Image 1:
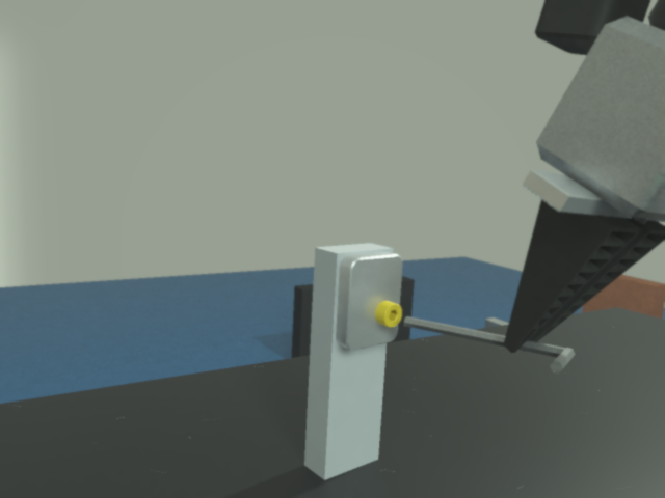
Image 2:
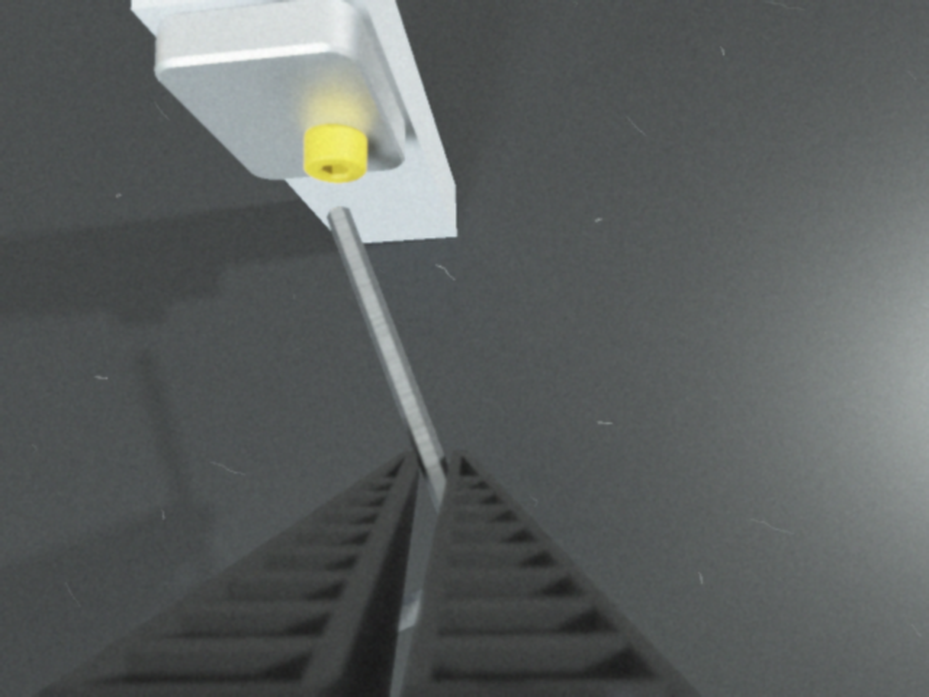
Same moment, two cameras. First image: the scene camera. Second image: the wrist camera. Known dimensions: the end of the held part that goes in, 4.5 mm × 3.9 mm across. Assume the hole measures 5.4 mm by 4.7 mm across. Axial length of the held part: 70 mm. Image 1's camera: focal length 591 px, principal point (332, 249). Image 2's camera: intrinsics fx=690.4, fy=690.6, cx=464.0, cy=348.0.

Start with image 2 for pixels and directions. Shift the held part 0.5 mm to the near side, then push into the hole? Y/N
No. Tilt the held part's tail end 19° left and 7° to the far side, pivoting on its tip. Roll it 4° counterclockwise, as seen from its tail end. Then make that move, and guide it straight in.
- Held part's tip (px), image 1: (405, 321)
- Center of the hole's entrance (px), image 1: (393, 315)
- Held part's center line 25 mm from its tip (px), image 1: (459, 332)
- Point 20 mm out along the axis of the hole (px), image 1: (426, 327)
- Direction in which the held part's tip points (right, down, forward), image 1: [-0.85, -0.12, 0.50]
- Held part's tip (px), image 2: (337, 211)
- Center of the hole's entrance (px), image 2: (335, 171)
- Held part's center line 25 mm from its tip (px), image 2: (384, 337)
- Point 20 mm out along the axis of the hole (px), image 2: (335, 278)
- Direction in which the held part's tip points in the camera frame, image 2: [-0.37, -0.91, 0.21]
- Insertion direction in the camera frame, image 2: [-0.03, -0.98, 0.18]
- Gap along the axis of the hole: 7.4 mm
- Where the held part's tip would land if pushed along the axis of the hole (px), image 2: (337, 172)
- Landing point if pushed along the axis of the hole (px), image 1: (393, 317)

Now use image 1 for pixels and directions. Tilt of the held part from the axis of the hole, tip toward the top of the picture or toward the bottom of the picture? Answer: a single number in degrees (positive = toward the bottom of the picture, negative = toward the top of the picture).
+8

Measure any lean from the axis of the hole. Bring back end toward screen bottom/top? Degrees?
Toward screen bottom, 8°
